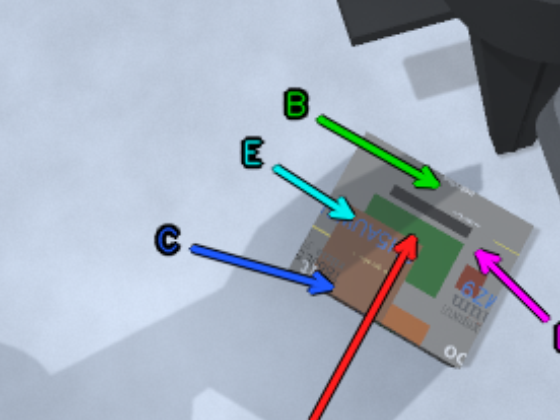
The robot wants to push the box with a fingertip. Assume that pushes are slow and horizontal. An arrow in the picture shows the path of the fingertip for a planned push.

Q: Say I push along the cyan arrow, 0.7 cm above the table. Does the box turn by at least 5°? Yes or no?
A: No
